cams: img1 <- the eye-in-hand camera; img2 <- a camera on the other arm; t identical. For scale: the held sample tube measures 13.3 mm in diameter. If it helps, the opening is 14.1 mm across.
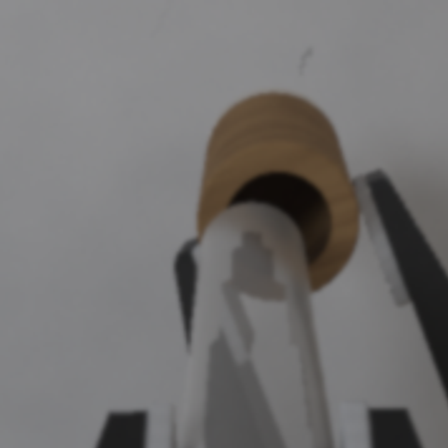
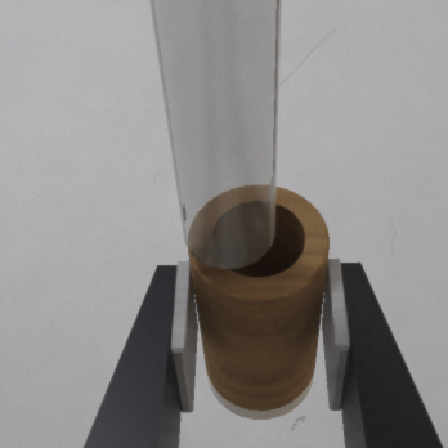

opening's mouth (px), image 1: [278, 224]
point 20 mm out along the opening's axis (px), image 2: [256, 146]
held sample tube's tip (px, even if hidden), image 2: [229, 234]
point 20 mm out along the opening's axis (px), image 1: [281, 266]
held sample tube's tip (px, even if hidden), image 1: [252, 251]

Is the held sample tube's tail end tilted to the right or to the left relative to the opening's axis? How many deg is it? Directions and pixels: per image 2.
0°

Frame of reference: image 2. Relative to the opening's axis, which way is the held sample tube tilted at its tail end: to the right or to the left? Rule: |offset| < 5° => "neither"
neither
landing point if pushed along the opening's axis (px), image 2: [230, 246]
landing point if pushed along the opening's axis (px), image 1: [252, 245]
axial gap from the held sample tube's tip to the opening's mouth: 2.9 mm
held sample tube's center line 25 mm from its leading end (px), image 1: [253, 310]
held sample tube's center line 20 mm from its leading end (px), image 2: [223, 139]
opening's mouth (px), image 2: [258, 237]

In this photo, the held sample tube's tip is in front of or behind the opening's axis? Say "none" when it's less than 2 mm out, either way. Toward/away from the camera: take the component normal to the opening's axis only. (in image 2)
none

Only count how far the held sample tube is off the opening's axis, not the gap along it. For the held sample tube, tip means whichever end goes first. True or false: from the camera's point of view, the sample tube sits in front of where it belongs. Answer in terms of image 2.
True
